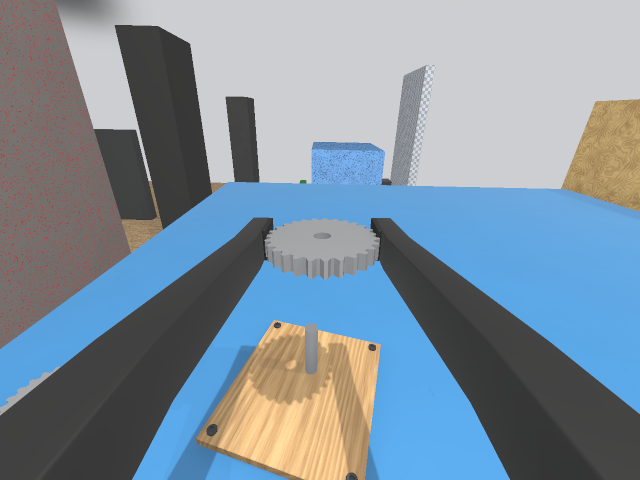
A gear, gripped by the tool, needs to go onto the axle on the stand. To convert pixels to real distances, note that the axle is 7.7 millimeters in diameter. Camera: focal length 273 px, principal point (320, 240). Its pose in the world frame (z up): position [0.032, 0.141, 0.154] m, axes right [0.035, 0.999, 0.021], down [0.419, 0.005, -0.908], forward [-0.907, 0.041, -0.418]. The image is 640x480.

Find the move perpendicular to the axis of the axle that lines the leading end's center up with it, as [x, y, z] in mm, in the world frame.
[-12.3, -4.3, 0.0]

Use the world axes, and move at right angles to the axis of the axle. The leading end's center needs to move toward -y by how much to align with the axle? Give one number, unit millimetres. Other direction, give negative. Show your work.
Move to the right ≈ -4.7 mm, along [0.03, 1.00, 0.00]
Move further from the camera ≈ 12.1 mm, along [-1.00, 0.03, 0.00]
y: -4.7 × 1.0 + 12.1 × 0.03 = -4.3 mm
Answer: 4.3

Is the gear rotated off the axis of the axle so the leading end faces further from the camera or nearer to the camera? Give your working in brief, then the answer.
If it were straight, the gear would be seen about 63° from end-on
It's seen about 65° from end-on
Its back end leans 65 - 63 = 2° further from the camera, so its leading end points nearer to the camera
Answer: Nearer

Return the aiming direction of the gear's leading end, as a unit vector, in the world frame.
[0.04, 0.02, -1.00]

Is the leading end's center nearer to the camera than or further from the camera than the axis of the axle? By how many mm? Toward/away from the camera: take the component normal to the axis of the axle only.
Nearer, 12.1 mm

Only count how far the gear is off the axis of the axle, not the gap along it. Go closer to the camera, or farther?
Farther.

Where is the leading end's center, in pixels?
(322, 250)

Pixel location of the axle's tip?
(311, 327)

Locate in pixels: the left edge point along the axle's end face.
(305, 327)

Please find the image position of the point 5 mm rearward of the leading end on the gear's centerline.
(322, 240)

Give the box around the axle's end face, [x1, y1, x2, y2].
[305, 323, 318, 332]

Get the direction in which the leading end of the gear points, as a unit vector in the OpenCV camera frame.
[0.00, 0.92, 0.38]

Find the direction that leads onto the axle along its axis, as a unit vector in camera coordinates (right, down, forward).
[-0.02, 0.91, 0.42]

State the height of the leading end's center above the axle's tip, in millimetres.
56.4 mm

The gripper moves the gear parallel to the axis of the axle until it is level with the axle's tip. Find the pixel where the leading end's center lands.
(319, 343)
